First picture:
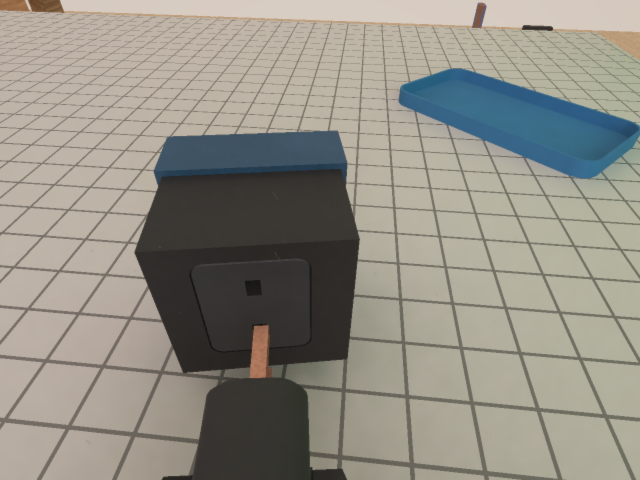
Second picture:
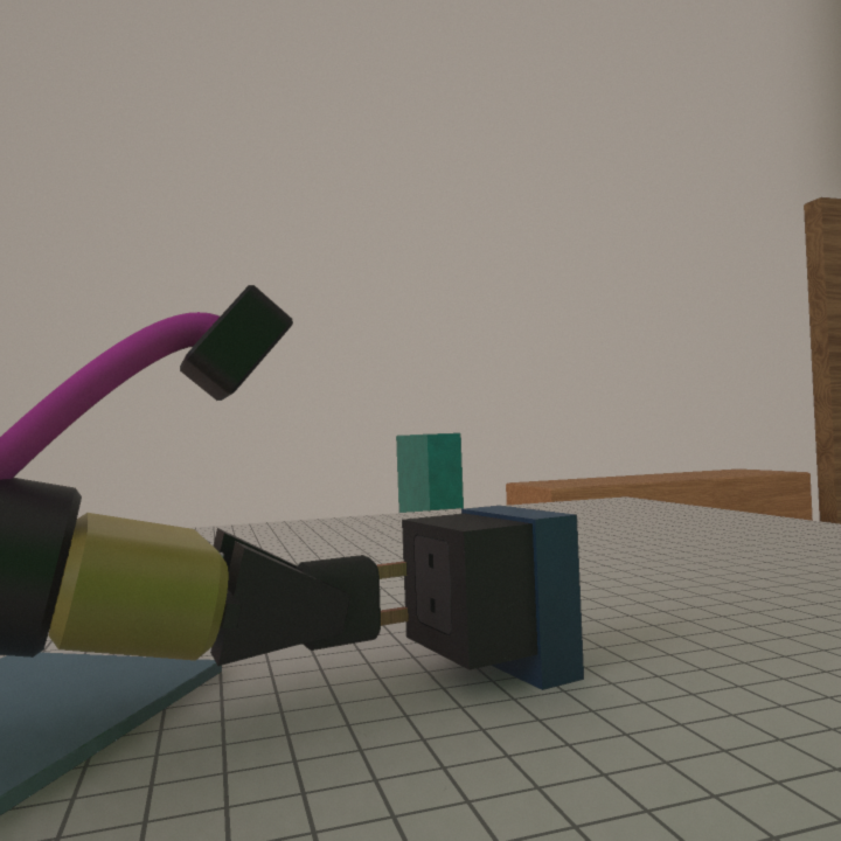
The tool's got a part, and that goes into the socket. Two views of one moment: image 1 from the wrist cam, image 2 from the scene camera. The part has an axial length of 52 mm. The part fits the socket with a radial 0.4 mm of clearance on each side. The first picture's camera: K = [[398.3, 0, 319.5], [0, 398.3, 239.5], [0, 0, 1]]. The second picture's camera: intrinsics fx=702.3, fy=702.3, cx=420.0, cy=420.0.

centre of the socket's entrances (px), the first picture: (256, 310)
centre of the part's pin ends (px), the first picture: (264, 352)
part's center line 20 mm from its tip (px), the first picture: (260, 418)
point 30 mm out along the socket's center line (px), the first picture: (254, 396)
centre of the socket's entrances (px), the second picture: (431, 583)
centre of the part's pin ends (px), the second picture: (406, 591)
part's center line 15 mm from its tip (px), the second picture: (377, 595)
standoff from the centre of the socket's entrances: 1.5 cm
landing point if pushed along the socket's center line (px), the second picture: (434, 586)
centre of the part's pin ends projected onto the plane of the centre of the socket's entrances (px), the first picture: (264, 312)

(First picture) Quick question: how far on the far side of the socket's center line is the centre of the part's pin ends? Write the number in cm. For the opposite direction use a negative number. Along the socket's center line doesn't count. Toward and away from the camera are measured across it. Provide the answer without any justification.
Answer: 0.1

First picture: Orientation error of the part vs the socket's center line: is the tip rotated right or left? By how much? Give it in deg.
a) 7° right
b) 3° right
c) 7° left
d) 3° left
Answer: b

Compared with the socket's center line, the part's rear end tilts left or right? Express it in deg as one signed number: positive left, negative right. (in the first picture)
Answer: 3

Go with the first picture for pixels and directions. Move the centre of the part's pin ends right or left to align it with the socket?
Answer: left

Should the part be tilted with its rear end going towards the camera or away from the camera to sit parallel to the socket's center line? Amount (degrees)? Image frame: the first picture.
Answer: 0°

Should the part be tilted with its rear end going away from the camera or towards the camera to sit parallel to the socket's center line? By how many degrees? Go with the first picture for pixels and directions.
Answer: 0°

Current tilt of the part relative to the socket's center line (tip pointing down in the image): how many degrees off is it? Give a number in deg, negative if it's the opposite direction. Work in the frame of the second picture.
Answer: 1
